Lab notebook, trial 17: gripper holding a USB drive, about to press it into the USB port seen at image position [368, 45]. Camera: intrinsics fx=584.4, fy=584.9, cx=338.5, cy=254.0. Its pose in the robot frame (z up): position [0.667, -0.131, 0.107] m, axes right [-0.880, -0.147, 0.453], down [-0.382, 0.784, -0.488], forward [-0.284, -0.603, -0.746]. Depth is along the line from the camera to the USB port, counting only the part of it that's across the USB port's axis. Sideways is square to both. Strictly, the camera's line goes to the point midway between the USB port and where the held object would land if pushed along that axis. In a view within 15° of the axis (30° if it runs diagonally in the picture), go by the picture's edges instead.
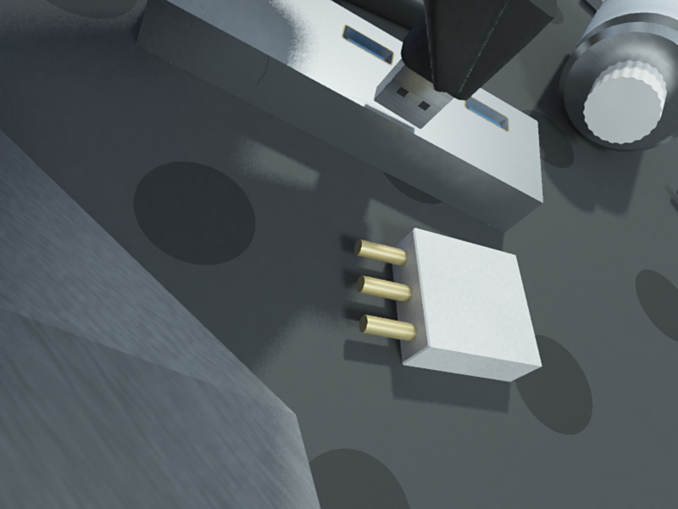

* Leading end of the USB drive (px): [398, 108]
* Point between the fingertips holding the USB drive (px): [448, 66]
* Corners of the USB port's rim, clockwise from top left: [345, 24], [393, 52], [391, 65], [342, 37]
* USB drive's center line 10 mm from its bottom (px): [428, 77]
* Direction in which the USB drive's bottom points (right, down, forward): [-0.49, 0.41, 0.77]
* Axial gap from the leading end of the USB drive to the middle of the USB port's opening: 2.5 mm
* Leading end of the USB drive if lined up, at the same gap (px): [374, 36]
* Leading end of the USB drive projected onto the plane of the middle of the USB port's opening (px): [392, 116]
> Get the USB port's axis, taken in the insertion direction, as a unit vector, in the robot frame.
[0.00, 0.00, -1.00]
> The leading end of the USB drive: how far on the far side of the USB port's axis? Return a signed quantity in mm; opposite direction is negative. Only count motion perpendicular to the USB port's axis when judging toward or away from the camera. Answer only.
-16.4
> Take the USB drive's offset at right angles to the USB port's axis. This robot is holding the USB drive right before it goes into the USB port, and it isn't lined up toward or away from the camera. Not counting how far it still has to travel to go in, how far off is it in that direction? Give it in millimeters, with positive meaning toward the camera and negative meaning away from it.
+16.4 mm
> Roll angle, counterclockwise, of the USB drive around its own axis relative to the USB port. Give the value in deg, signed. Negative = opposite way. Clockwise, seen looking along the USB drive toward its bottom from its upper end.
0
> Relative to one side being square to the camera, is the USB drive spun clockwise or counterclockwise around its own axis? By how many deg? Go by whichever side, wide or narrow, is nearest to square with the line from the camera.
Counterclockwise, 21°
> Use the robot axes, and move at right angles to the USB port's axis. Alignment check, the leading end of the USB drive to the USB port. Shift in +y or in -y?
-y
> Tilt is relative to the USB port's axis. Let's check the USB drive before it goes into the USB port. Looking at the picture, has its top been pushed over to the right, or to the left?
Right
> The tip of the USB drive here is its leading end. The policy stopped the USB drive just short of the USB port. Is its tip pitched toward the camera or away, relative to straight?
Its tip is pitched away from the camera.
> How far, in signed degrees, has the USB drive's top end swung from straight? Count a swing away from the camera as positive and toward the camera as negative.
-3°
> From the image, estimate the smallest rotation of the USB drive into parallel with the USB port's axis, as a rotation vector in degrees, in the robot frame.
[4, 4, 0]
